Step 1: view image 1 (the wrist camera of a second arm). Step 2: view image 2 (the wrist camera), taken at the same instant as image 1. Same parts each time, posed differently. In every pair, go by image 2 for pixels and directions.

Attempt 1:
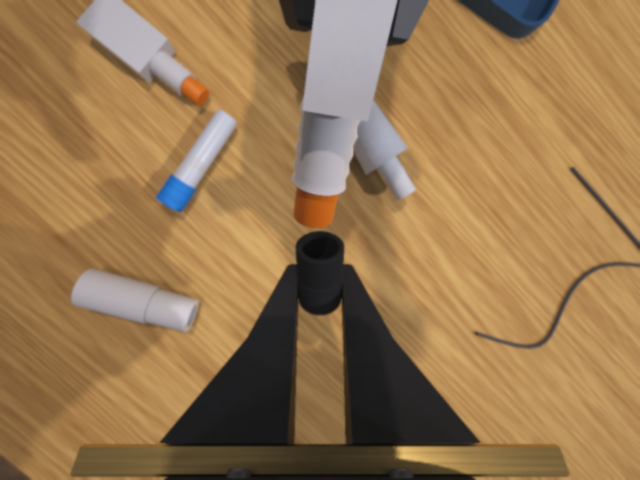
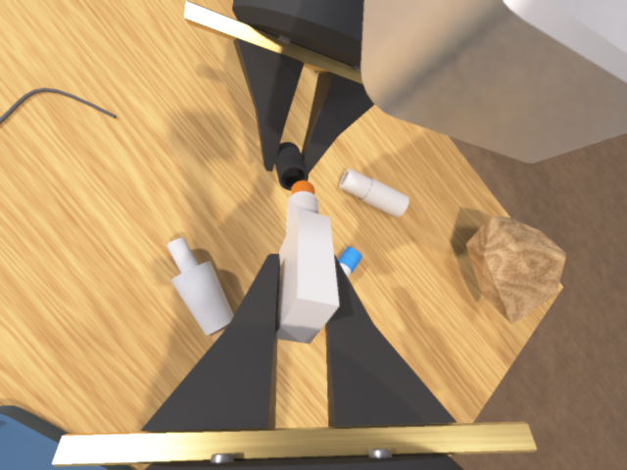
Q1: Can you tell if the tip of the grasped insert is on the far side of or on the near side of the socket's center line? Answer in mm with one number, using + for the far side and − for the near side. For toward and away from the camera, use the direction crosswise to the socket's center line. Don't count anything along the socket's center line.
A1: 0

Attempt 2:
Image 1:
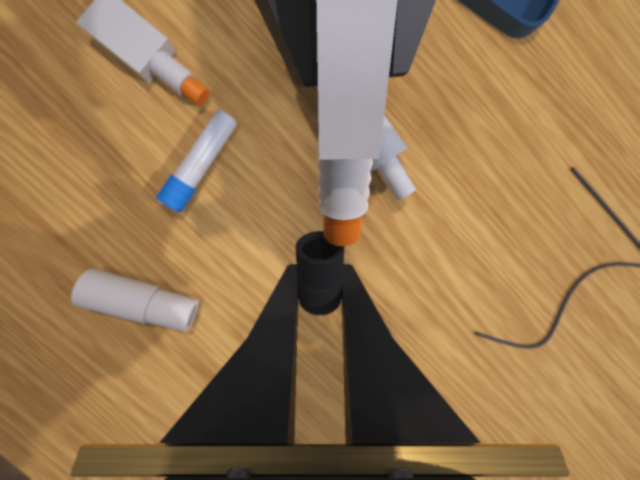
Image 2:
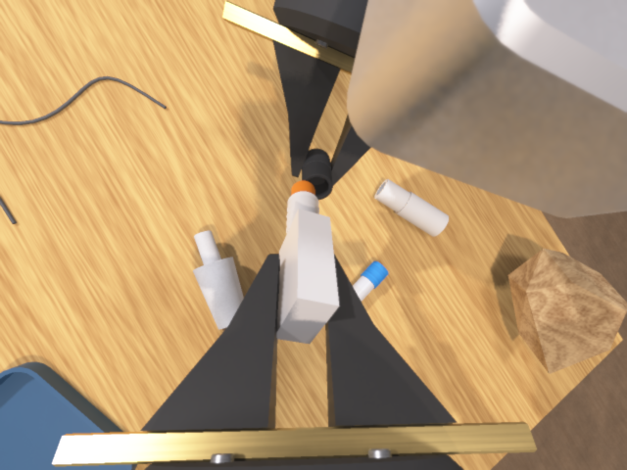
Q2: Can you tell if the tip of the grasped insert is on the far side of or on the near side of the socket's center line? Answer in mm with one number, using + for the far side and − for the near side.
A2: -1

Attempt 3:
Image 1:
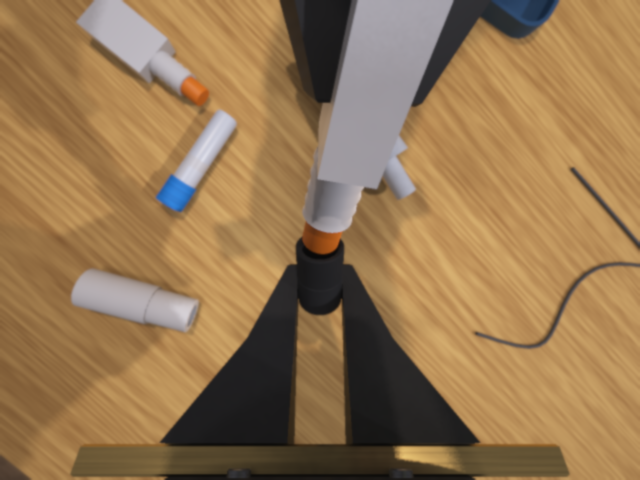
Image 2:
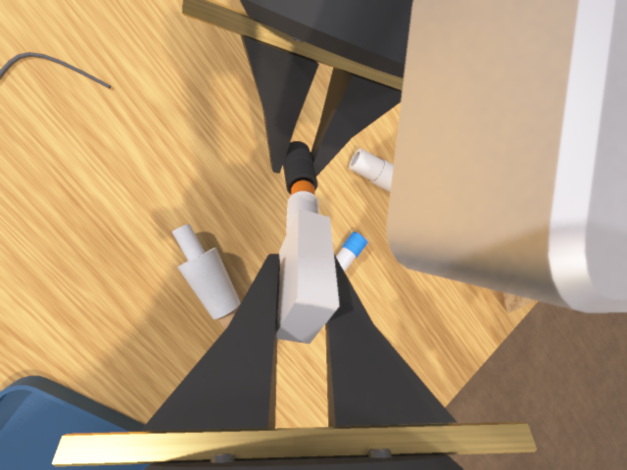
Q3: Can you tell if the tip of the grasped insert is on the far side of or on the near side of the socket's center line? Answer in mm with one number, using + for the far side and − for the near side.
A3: 0

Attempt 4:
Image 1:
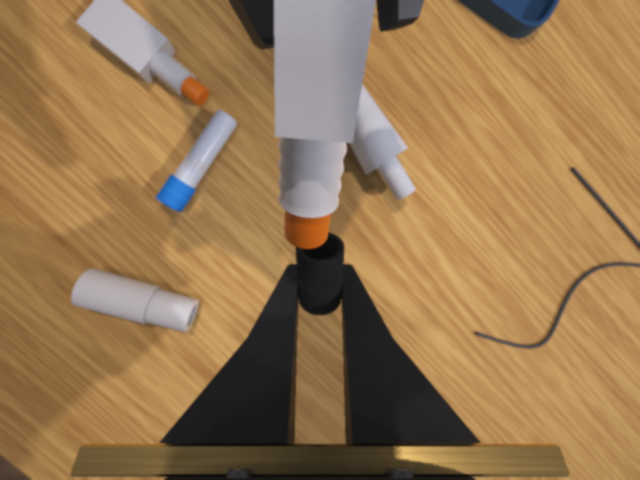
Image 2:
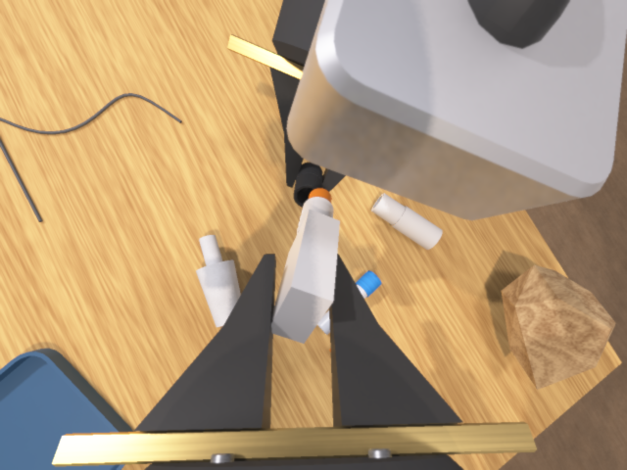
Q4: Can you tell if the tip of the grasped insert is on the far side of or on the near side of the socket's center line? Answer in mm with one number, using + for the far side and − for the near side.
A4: -8
